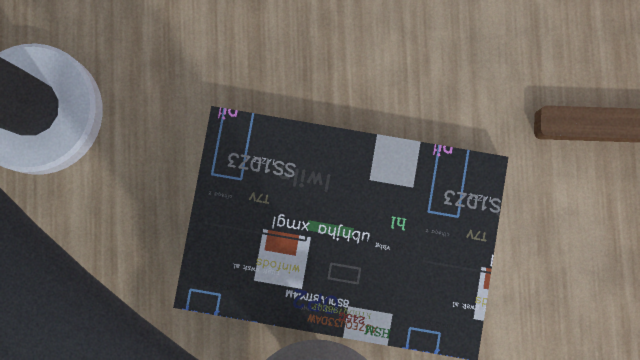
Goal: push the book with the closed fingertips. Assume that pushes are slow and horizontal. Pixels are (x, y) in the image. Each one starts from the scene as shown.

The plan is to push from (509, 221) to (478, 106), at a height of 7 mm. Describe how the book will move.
It slides, and turns counterclockwise by about 15° (seen from above).

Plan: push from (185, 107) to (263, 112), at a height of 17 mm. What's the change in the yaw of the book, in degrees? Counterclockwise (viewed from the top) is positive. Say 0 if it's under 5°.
-12

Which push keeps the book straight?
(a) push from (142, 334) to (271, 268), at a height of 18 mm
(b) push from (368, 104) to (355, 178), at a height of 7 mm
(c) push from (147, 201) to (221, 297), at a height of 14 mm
(b)

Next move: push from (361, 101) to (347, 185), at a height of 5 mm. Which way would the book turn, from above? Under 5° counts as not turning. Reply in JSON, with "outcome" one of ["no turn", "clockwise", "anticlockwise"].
{"outcome": "no turn"}

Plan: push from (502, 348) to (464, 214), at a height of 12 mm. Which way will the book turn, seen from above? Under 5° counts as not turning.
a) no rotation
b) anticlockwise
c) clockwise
b

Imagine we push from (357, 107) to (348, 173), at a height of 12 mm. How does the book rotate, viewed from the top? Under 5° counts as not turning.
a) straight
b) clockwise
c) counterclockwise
a

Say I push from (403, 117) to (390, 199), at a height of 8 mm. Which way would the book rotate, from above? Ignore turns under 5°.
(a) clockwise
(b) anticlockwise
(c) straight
a

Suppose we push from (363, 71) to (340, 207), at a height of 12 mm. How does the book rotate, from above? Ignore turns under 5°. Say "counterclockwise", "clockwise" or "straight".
straight

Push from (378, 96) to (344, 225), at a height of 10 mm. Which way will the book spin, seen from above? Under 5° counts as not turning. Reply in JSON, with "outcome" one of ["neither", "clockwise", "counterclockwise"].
{"outcome": "neither"}

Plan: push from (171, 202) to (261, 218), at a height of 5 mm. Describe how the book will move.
It slides along with almost no turn.
